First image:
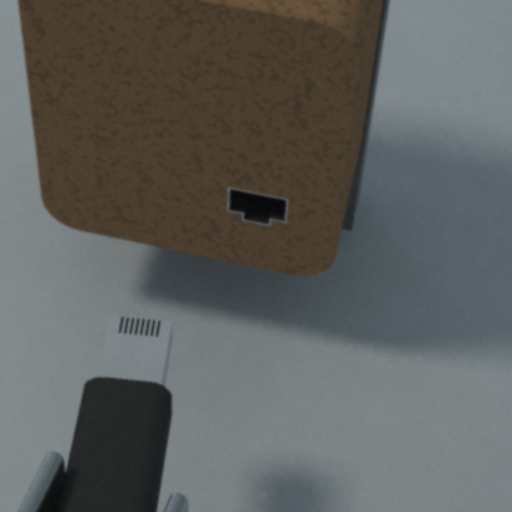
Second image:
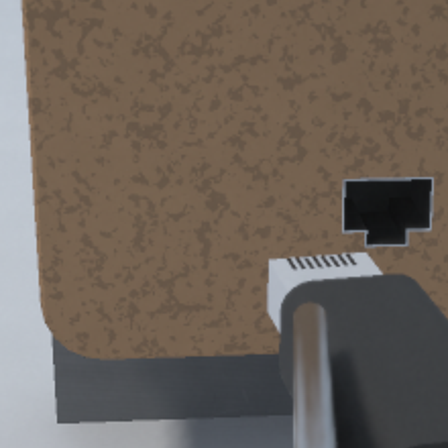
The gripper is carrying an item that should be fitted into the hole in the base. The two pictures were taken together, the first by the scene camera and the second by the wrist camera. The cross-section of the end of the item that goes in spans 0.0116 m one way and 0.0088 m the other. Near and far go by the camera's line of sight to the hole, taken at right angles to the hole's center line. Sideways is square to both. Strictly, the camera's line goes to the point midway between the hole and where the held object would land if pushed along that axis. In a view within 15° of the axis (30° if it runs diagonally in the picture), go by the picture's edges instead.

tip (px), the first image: [142, 326]
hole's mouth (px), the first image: [257, 204]
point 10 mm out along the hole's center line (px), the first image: [246, 241]
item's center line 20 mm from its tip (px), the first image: [124, 421]
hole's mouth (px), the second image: [387, 205]
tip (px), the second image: [316, 281]
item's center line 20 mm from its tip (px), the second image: [362, 351]
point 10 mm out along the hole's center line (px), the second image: [399, 227]
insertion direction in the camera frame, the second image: [-0.10, -0.41, 0.91]
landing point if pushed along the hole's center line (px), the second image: [284, 191]
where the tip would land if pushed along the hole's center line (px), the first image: [190, 184]
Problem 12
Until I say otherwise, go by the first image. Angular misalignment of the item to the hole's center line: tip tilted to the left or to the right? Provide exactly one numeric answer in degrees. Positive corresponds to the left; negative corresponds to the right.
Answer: 7.4
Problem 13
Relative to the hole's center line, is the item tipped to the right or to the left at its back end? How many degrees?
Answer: 7.4 degrees right
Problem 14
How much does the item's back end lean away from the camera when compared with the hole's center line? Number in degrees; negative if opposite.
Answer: 0.4
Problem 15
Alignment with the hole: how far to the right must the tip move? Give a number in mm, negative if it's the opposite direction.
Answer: 15
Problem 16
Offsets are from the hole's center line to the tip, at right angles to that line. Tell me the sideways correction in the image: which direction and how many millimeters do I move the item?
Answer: Right, 15 mm
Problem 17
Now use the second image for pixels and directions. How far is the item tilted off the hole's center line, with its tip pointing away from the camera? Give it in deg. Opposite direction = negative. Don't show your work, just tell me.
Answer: -4.5
